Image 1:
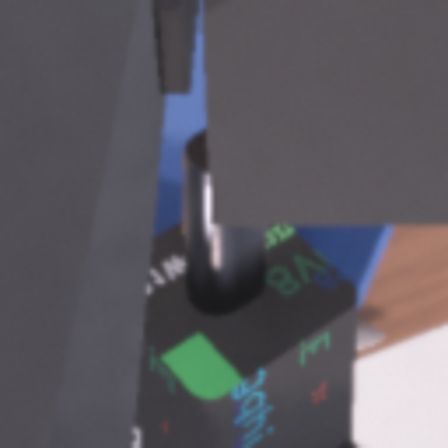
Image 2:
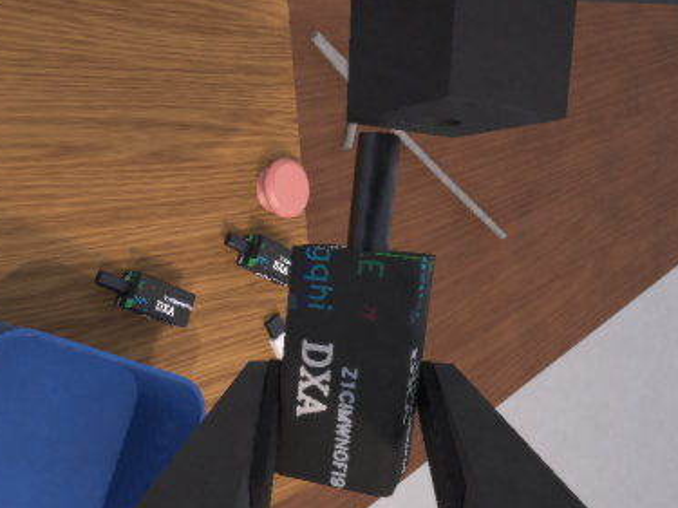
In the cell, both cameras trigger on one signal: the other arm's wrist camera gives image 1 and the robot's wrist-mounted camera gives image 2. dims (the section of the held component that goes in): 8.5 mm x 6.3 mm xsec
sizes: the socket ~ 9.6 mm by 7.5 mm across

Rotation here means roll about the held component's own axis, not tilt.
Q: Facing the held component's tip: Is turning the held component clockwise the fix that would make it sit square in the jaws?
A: No

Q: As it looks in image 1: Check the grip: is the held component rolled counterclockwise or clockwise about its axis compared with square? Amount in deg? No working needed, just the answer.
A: Clockwise, 16°

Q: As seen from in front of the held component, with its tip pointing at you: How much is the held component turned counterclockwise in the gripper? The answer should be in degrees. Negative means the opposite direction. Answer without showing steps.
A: -16

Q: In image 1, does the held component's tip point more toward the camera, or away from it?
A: Toward

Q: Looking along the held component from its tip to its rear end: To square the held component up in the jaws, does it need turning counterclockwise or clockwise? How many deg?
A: Counterclockwise, 16°
